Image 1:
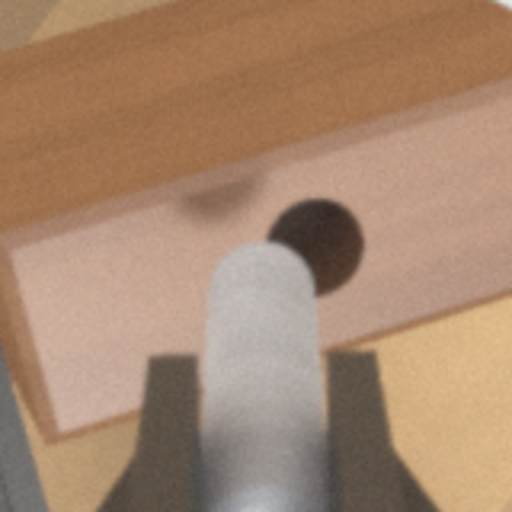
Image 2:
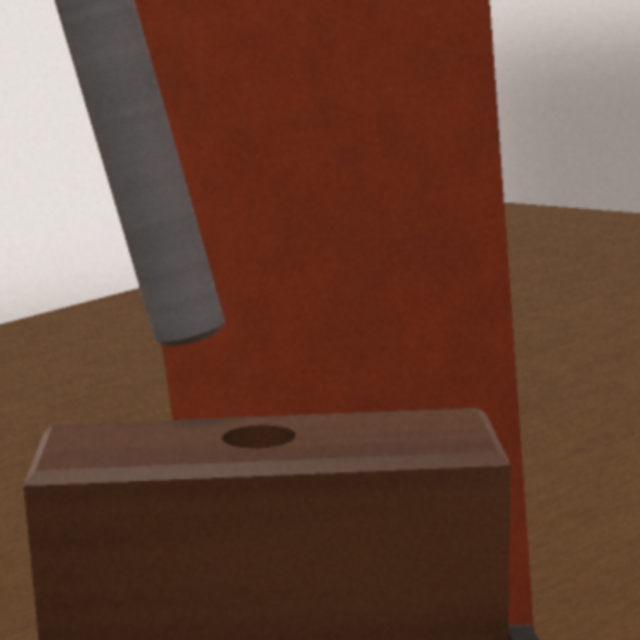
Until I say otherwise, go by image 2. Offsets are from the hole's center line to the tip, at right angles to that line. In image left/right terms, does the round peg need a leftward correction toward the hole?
No
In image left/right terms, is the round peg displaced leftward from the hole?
Yes
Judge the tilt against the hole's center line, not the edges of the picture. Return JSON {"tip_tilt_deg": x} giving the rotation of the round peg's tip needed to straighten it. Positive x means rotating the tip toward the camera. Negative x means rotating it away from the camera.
{"tip_tilt_deg": -4}
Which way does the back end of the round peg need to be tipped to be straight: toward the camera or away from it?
The back end needs to be tipped toward the camera.
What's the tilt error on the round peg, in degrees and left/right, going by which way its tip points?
13° right
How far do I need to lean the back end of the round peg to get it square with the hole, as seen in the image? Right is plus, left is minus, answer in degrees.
13°
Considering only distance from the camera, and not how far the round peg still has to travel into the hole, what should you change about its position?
Move it closer to the camera
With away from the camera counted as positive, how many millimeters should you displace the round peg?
-1.7 mm
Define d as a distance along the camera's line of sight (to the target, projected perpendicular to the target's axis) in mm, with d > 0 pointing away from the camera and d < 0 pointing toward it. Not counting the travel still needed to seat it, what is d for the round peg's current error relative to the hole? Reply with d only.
1.7
